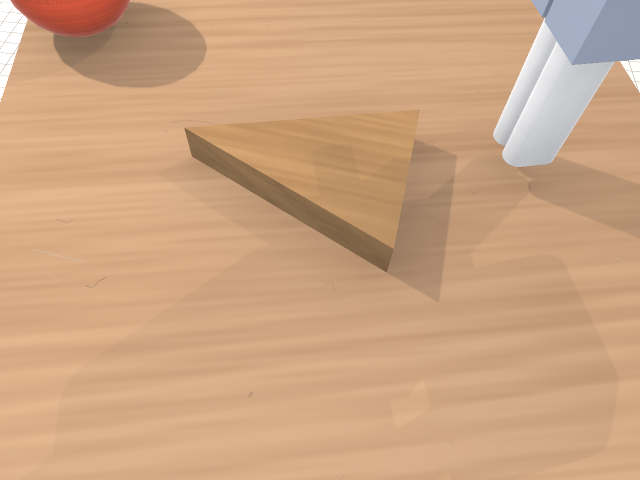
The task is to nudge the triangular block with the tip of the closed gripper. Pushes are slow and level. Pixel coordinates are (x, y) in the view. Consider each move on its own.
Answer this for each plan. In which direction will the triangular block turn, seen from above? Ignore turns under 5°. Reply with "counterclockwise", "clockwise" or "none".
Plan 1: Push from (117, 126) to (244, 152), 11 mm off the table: none
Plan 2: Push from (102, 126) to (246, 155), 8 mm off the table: none
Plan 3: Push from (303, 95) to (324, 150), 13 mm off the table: none
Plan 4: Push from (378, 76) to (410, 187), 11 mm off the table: clockwise
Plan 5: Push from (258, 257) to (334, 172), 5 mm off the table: none
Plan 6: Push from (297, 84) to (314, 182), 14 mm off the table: counterclockwise
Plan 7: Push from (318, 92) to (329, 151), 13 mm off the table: none
